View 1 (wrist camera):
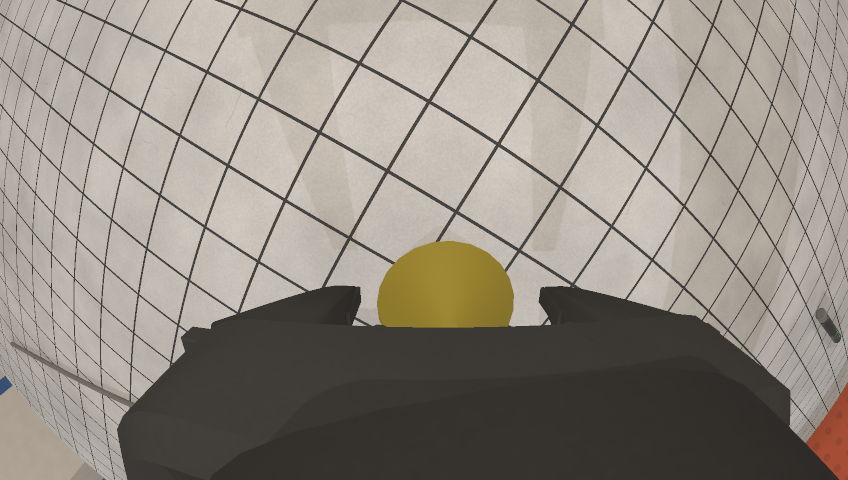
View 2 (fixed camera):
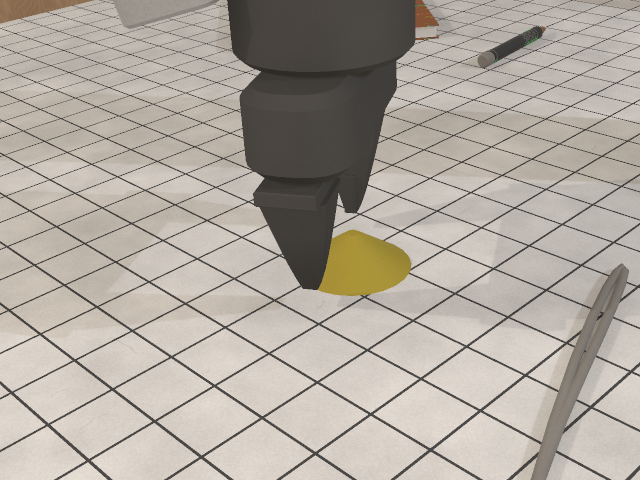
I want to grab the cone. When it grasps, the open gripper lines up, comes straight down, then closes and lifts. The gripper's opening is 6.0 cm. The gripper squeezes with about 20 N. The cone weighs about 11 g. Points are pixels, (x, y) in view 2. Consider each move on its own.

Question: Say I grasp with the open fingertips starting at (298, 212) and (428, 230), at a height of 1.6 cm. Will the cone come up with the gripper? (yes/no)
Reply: no

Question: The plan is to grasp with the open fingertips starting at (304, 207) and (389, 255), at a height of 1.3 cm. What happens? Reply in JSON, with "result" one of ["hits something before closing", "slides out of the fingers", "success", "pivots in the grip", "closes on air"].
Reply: {"result": "slides out of the fingers"}

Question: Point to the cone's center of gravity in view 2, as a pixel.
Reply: (353, 256)
